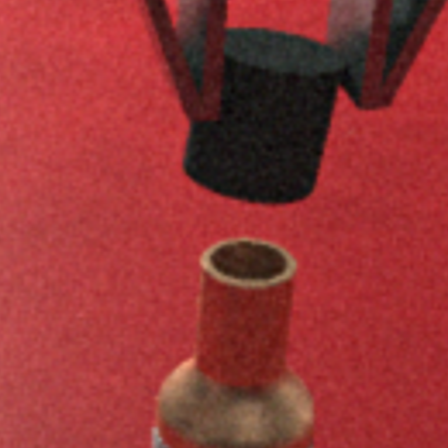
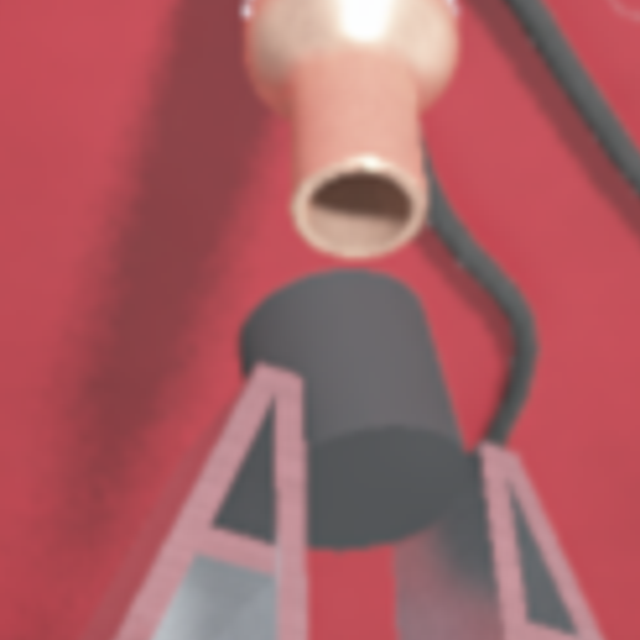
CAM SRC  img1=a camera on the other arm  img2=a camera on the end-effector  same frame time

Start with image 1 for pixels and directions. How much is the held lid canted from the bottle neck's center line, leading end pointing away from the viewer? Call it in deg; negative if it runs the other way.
-6

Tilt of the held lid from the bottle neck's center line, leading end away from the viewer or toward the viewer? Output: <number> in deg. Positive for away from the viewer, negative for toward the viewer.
-6

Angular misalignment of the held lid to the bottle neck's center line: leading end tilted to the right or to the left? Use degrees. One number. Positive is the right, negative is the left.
-7

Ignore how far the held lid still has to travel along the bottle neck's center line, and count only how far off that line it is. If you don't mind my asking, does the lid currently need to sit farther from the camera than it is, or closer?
farther

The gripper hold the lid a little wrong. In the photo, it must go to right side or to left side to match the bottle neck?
Right side

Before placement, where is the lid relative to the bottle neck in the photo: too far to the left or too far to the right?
It's too far to the left.
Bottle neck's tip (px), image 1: (249, 261)
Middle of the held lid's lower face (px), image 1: (247, 177)
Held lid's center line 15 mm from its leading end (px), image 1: (271, 67)
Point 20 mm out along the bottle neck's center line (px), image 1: (261, 128)
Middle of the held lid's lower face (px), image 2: (331, 332)
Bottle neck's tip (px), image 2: (359, 211)
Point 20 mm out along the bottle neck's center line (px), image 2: (367, 372)
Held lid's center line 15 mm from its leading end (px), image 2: (363, 468)
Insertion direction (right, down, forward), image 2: [-0.05, -0.70, 0.71]
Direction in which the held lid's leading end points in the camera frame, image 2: [-0.20, -0.71, 0.68]
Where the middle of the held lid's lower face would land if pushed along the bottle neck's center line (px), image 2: (328, 220)
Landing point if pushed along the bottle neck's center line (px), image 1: (239, 271)
